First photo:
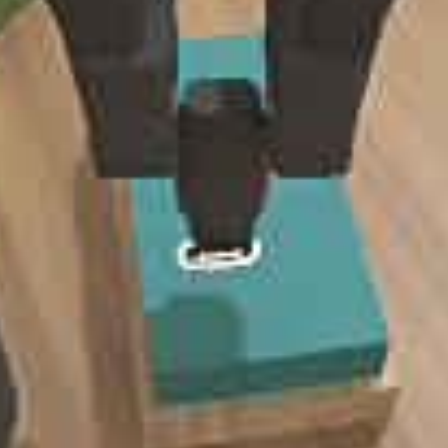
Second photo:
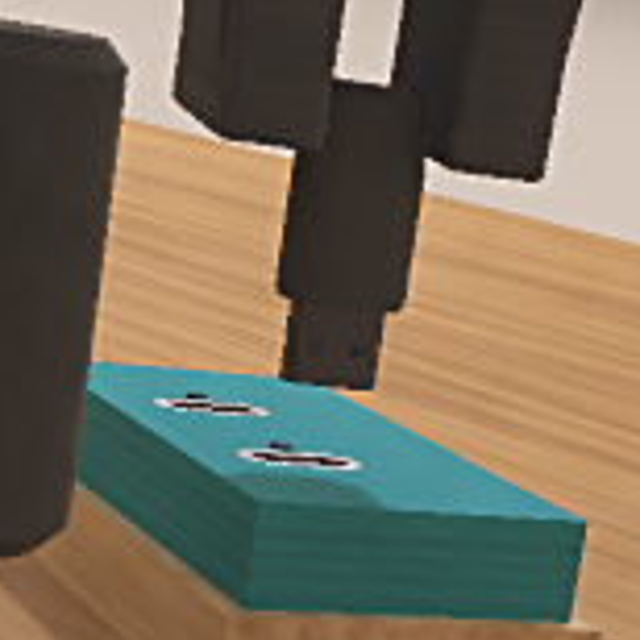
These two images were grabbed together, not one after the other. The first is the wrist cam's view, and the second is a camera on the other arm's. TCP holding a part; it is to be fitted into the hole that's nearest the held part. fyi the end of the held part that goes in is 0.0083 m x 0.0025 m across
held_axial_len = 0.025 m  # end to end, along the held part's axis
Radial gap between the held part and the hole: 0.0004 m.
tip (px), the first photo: [221, 237]
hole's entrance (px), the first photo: [218, 251]
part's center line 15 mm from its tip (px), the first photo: [221, 157]
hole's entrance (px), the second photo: [300, 459]
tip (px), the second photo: [326, 385]
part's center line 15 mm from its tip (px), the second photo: [353, 207]
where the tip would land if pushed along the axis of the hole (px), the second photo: [313, 468]
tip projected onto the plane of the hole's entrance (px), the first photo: [221, 271]
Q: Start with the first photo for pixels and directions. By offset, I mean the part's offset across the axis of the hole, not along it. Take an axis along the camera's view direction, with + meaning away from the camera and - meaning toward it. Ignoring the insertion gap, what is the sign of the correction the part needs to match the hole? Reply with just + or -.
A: +
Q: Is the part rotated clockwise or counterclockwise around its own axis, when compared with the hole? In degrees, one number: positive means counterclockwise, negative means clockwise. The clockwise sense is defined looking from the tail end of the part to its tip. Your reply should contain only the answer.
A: -8.5
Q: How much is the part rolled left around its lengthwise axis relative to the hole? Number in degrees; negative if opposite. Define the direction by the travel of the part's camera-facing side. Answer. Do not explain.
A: 8.5
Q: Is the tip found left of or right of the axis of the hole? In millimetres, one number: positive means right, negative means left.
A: 0.4
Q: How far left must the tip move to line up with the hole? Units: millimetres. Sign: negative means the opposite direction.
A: 0.4
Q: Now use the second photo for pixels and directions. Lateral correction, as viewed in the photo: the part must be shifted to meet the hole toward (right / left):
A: Left
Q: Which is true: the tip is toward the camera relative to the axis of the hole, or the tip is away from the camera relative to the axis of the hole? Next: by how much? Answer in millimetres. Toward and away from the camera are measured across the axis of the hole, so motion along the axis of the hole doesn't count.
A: 2.9 mm toward
